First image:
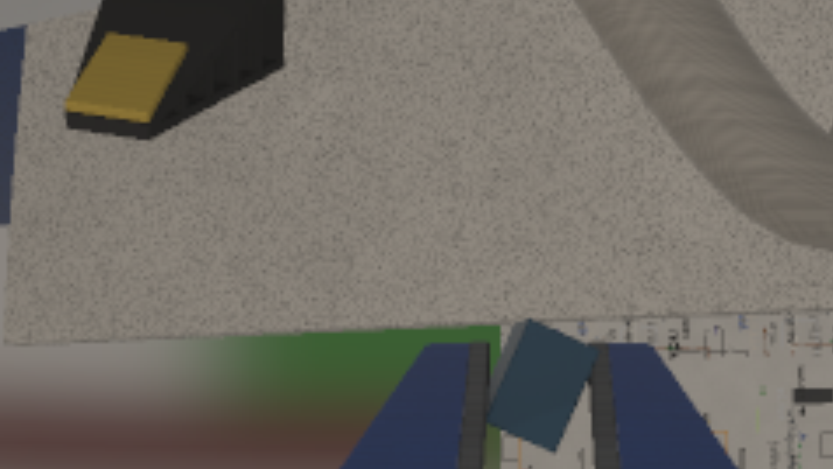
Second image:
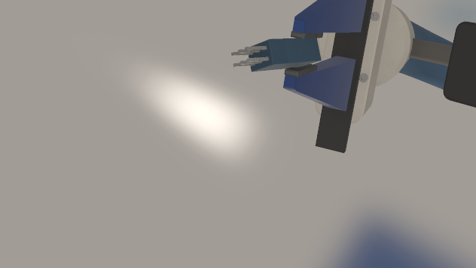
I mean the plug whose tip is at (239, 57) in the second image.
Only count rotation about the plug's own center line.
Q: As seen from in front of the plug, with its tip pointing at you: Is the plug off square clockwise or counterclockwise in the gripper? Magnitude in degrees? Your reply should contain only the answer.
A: counterclockwise, 24°
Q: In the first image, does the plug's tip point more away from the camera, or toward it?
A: away
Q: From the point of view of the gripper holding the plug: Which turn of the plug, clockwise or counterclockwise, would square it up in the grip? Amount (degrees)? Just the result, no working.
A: counterclockwise, 24°
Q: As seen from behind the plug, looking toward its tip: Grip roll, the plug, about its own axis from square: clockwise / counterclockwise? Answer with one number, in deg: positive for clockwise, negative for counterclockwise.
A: 24
